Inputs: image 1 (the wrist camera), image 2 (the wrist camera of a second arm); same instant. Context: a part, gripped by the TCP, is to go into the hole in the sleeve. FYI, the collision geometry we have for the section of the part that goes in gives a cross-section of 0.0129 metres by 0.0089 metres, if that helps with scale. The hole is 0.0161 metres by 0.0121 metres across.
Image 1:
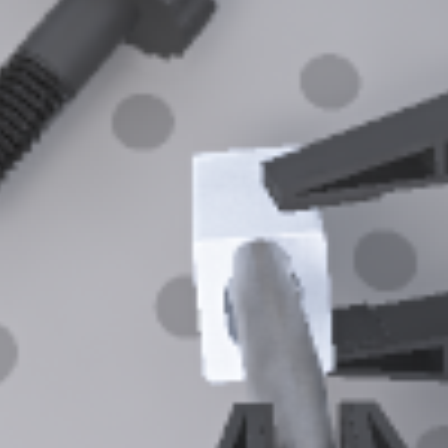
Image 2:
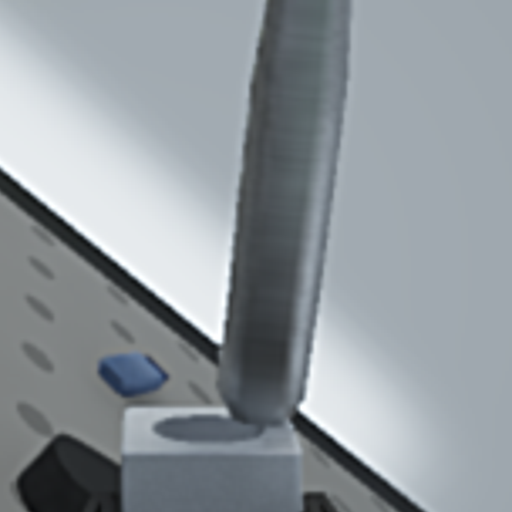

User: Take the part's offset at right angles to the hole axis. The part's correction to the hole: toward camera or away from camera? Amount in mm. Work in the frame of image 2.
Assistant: Toward camera, 1 mm.
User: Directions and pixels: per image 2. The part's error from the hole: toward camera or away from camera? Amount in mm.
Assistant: Away from camera, 1 mm.
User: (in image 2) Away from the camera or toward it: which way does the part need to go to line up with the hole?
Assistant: toward
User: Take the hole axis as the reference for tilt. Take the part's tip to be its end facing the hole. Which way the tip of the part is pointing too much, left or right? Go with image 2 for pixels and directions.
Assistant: It points too much to the left.
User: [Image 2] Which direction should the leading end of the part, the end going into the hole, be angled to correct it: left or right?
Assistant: right
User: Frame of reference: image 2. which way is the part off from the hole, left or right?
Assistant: right
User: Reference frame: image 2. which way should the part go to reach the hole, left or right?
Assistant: left
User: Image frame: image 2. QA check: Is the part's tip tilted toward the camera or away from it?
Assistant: The tip is tilted 1.9° away from the camera.
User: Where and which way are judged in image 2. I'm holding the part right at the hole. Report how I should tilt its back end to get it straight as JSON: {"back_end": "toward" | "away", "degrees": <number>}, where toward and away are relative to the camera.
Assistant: {"back_end": "away", "degrees": 1.9}
